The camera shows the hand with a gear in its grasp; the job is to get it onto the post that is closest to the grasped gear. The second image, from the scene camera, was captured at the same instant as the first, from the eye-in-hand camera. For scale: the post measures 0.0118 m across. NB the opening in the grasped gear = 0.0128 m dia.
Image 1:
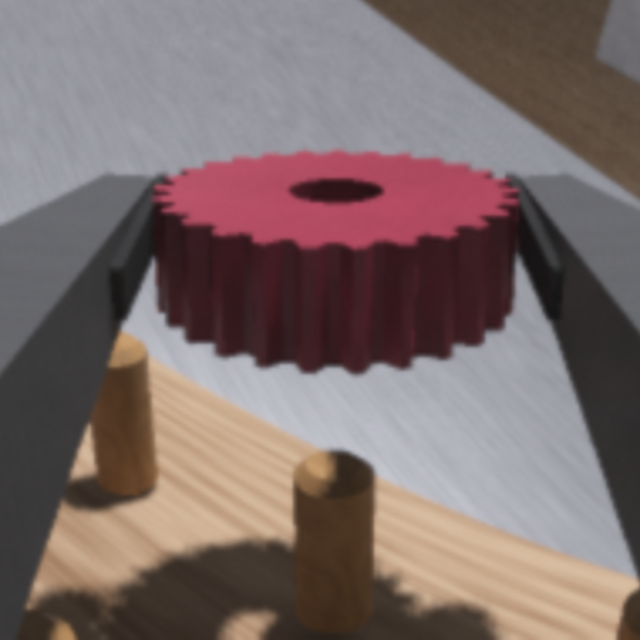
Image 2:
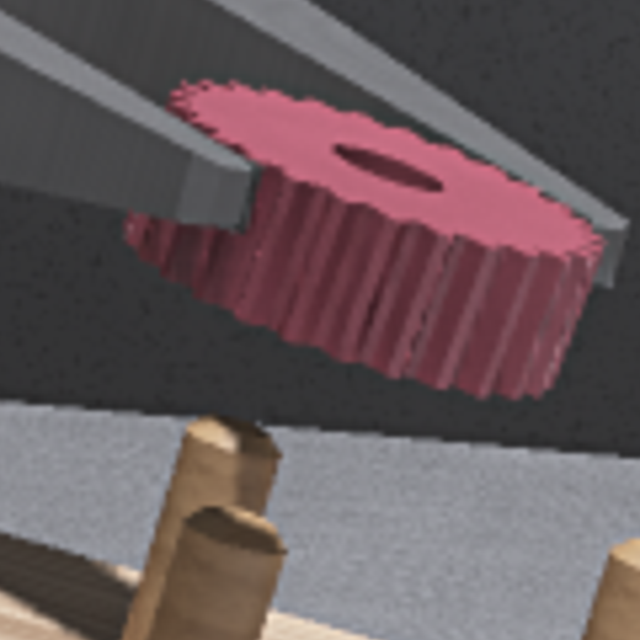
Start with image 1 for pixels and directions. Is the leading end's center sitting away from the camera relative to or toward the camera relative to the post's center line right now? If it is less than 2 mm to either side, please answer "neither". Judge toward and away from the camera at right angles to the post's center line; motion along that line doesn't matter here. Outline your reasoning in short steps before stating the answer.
Image 1: leading end at [335, 297], post at [334, 464]
Image 2: leading end at [337, 305], post at [240, 517]
Let g be the gap along the axis, d the offset away from image 1's camera, and s the offset to the right in image 1
s ≈ 0.2 mm
In image 1 it looks 23.6 mm out along the axis: 0.8 g + 0.6 d = 23.6
In image 2 it looks 24.7 mm out along the axis: 0.98 g - 0.14 d - 0.14 s = 24.7
Solving: g = 25.9 mm, d = 4.8 mm
Final answer: away
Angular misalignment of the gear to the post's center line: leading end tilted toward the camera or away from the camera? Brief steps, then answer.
If it were straight, the gear would be seen about 63° from end-on
It's seen about 68° from end-on
Its tail end leans 68 - 63 = 5° away from the camera, so its leading end points toward the camera
Final answer: toward
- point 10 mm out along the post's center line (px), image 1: [334, 409]
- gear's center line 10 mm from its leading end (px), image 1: [335, 231]
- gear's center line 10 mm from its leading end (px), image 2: [369, 219]
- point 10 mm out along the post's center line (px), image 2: [267, 431]
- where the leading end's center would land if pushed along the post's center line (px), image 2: [267, 532]
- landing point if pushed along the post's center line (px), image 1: [335, 445]
